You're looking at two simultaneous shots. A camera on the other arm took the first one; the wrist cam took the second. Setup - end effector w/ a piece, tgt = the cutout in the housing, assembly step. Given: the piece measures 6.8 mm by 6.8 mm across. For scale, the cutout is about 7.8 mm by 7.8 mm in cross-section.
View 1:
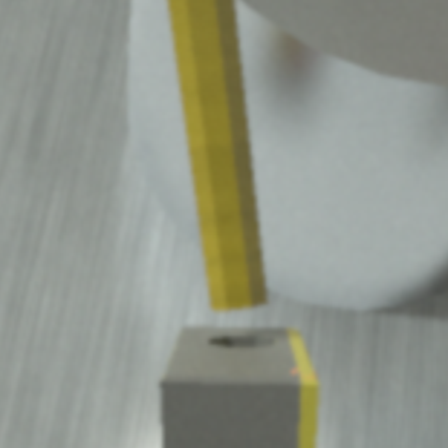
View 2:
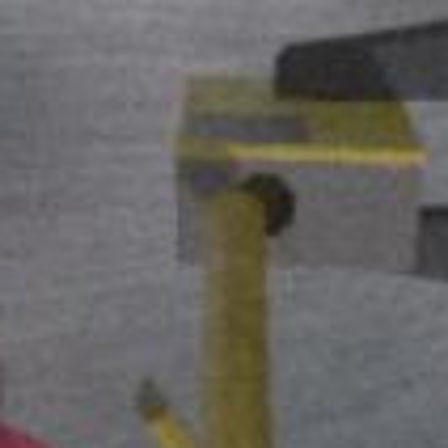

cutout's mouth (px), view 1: (242, 341)
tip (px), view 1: (239, 305)
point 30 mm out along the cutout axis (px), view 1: (244, 32)
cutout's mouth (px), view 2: (263, 206)
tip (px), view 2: (235, 216)
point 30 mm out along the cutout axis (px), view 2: (267, 290)
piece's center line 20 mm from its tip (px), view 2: (235, 295)
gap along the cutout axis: 3.6 mm
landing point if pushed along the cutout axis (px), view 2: (236, 208)
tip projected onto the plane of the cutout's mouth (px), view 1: (239, 336)
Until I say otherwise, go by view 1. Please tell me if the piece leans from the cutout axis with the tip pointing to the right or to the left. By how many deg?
right, 7.8 degrees
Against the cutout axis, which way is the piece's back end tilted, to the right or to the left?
left
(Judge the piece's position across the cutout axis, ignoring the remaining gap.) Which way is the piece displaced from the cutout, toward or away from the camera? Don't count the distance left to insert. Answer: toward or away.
away
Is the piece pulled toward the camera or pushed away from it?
pushed
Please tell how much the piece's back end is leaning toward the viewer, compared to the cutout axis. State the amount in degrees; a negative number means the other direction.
+0.3
